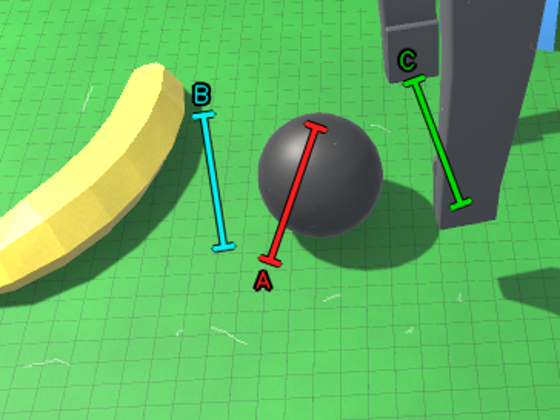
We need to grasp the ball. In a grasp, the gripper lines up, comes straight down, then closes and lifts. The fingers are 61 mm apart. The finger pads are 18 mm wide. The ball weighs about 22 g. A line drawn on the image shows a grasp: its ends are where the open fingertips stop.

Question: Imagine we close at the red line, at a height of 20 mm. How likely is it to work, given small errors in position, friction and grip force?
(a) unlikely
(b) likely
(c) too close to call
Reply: b
